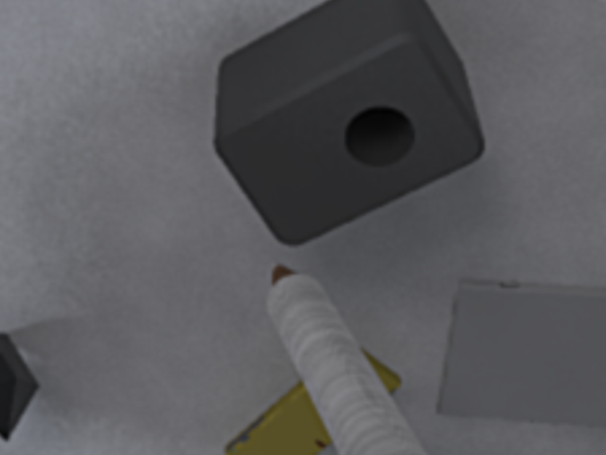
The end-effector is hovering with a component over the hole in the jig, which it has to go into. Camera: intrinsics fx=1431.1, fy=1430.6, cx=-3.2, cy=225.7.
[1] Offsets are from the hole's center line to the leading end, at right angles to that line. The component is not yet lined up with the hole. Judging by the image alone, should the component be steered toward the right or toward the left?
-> Toward the right

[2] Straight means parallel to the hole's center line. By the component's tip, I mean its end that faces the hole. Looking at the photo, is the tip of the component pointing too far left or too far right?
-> It's pointing too far left.

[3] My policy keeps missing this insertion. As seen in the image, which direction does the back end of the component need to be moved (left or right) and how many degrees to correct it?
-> Left, 11 degrees

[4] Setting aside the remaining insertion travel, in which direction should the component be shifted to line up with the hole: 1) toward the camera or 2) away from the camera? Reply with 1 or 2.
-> 1

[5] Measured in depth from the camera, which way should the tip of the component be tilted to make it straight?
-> Toward the camera
